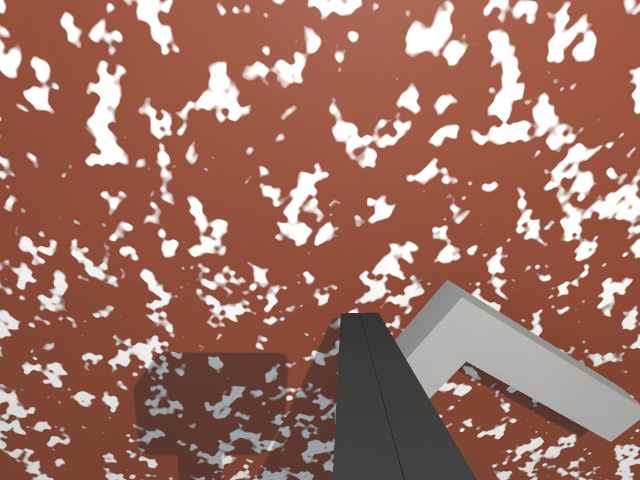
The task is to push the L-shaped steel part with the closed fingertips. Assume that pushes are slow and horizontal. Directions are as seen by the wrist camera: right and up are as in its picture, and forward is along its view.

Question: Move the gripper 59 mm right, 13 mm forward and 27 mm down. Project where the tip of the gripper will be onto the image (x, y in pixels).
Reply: [492, 378]

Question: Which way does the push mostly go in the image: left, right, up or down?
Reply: right

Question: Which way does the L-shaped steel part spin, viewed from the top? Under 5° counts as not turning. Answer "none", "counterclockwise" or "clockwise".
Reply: none
